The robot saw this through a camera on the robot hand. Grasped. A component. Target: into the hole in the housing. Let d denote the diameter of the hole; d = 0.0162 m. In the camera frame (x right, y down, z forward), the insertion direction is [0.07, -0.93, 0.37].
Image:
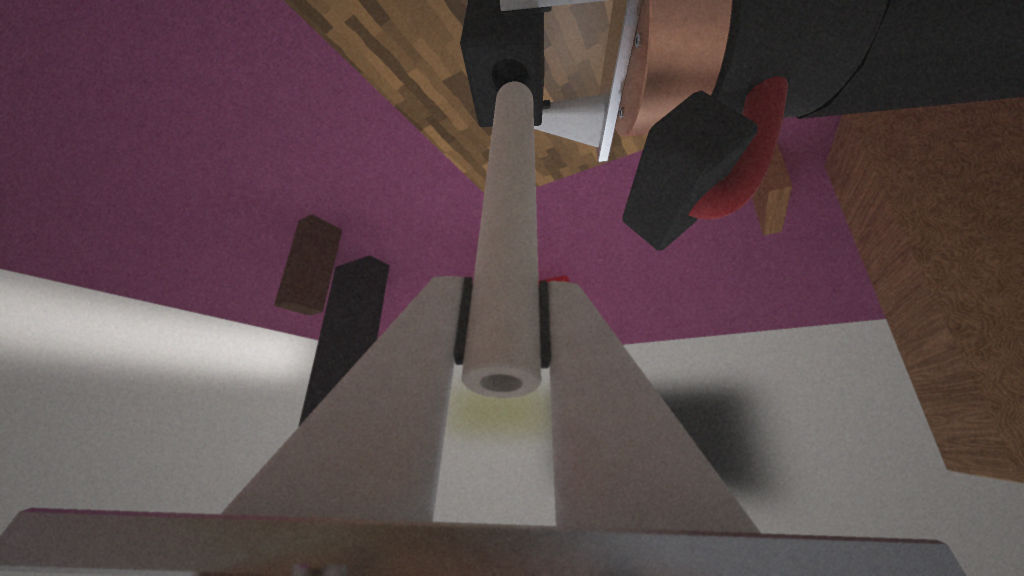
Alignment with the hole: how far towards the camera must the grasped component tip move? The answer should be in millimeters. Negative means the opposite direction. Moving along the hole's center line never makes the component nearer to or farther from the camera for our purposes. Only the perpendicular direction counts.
-0.6
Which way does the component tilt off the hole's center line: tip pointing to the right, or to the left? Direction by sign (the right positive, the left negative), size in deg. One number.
-1
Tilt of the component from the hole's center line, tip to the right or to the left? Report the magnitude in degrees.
1 degree left
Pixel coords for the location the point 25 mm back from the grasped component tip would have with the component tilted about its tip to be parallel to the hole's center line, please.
[510, 147]
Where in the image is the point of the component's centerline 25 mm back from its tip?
[513, 131]
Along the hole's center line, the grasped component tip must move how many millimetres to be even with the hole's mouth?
14.1 mm
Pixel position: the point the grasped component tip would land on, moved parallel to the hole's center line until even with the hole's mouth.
[516, 78]
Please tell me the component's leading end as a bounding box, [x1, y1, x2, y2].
[496, 81, 533, 120]
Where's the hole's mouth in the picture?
[509, 78]
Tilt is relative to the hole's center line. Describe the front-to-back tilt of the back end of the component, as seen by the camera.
Leaning toward the camera
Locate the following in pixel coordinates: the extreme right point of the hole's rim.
[528, 81]
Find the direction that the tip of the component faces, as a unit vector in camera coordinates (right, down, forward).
[0.03, -0.78, 0.63]
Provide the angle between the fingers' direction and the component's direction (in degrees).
0
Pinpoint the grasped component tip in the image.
[514, 101]
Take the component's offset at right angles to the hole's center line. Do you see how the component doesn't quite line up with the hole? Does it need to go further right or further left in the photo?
It needs to go further left.
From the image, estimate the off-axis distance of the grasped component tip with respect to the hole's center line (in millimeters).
3.1
